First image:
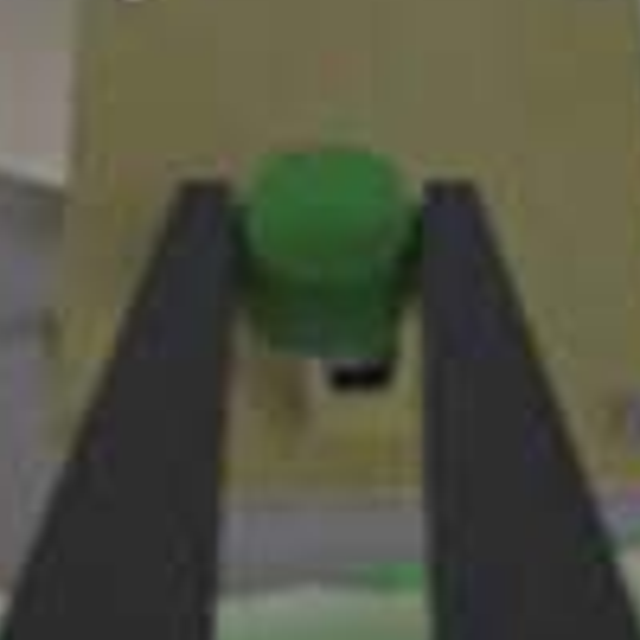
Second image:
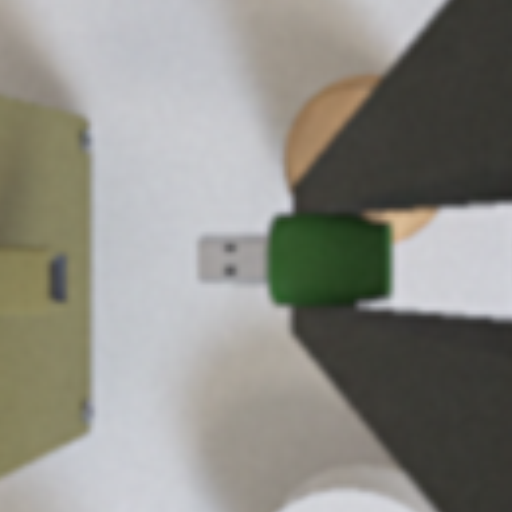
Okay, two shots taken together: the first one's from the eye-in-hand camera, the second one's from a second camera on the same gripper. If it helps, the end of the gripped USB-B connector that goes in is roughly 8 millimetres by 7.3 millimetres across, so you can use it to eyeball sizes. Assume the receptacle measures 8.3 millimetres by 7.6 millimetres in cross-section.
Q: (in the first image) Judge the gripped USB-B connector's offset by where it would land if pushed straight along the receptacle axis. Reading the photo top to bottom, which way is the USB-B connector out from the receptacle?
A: Toward the bottom
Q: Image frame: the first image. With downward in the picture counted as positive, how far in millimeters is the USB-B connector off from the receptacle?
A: +4 mm
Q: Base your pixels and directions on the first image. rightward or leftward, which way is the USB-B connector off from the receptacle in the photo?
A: leftward
